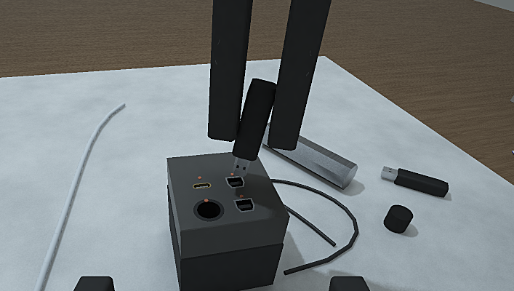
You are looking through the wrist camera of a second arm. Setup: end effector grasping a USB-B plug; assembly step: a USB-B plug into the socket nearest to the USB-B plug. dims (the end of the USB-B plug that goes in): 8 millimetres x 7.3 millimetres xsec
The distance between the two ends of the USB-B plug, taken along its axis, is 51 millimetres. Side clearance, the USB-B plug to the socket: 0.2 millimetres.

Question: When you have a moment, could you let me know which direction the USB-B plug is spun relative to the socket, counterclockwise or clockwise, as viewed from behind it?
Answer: Clockwise
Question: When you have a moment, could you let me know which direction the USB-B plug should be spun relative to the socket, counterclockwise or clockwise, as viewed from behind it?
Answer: Counterclockwise
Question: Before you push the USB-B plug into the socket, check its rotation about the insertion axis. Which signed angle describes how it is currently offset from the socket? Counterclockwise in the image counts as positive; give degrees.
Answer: -23°
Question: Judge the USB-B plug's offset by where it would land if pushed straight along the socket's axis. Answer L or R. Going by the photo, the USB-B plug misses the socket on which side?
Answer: R
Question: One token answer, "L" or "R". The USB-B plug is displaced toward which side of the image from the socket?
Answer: R
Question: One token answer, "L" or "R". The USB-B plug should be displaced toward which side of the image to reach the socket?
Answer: L
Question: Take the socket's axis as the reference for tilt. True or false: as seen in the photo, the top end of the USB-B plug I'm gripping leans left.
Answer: False
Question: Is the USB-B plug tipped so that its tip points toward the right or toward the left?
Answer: Its tip points toward the left.
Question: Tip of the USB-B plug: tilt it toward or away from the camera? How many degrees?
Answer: Away, 6°
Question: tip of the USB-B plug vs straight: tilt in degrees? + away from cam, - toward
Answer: -6°
